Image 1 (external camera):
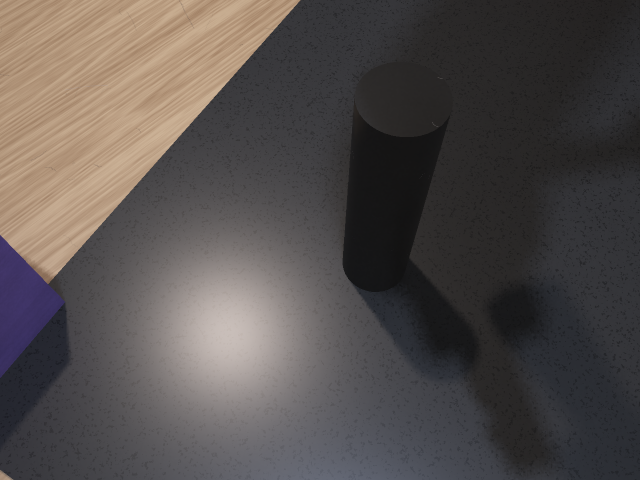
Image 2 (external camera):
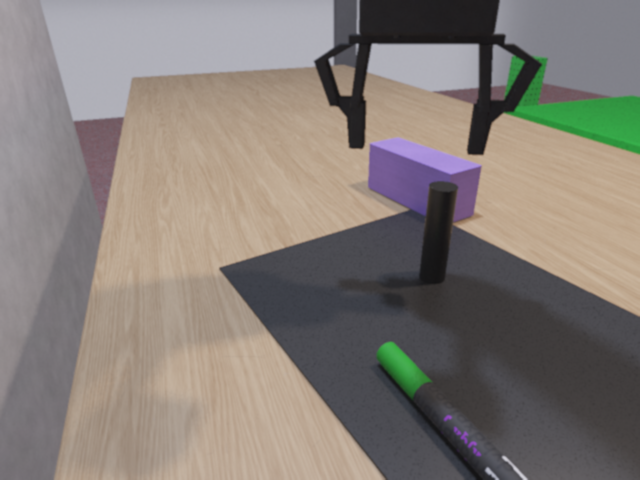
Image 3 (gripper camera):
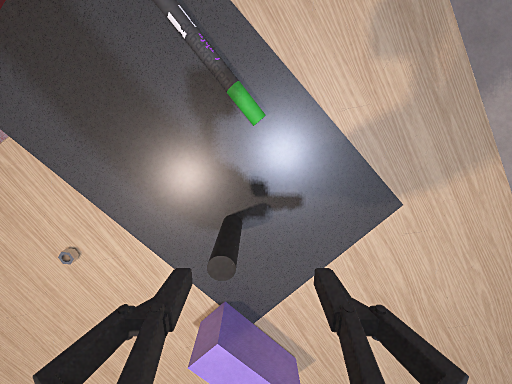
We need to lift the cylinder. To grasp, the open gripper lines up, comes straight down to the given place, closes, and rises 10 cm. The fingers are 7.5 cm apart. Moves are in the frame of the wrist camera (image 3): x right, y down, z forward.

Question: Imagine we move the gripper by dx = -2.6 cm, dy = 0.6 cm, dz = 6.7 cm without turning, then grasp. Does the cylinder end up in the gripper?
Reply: Yes.

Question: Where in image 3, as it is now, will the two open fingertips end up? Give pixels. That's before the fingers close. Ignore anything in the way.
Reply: (185, 255) and (266, 255)

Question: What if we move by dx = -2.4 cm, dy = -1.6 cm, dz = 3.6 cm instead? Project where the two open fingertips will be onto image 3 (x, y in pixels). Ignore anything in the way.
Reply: (174, 237) and (270, 238)

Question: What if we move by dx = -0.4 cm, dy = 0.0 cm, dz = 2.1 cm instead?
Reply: (194, 265) and (300, 265)
